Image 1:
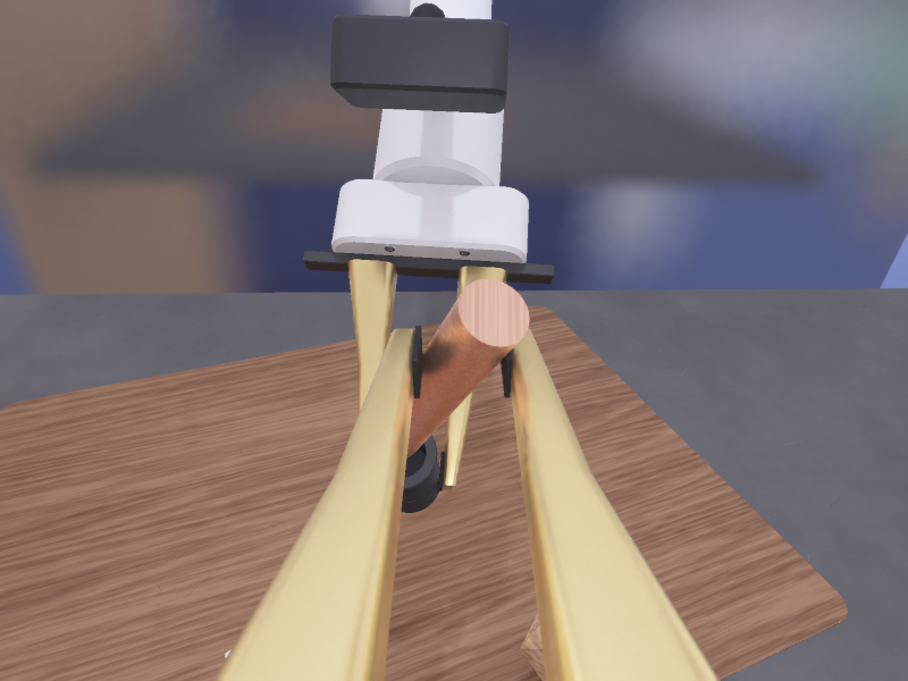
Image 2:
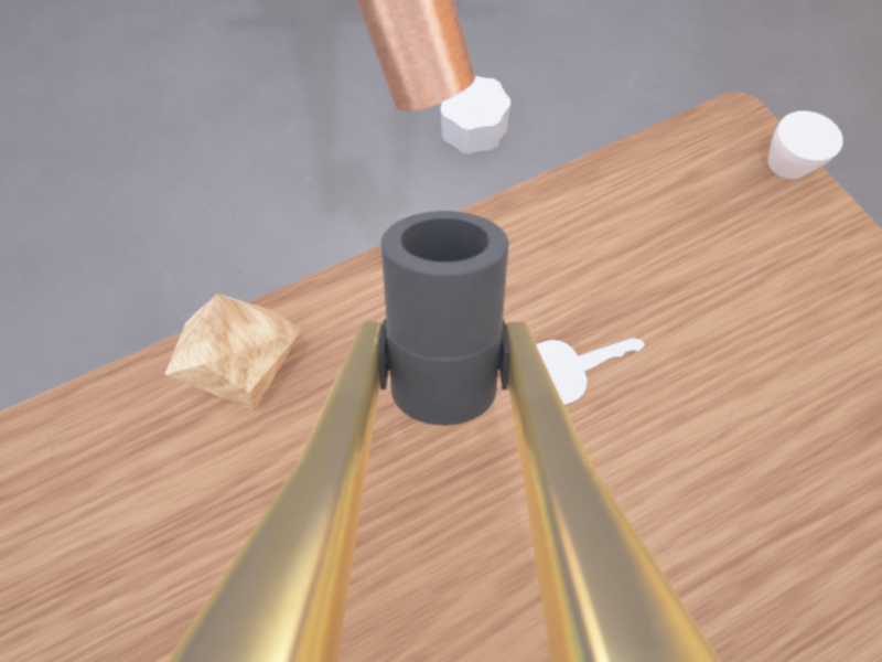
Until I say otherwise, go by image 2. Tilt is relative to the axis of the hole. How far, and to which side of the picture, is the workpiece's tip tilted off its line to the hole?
18° to the right
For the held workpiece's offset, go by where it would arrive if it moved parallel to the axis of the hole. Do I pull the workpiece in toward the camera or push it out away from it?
Pull it in toward the camera, 3 mm.
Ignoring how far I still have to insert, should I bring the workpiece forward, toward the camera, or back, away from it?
I should bring it forward.
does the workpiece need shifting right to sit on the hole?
yes
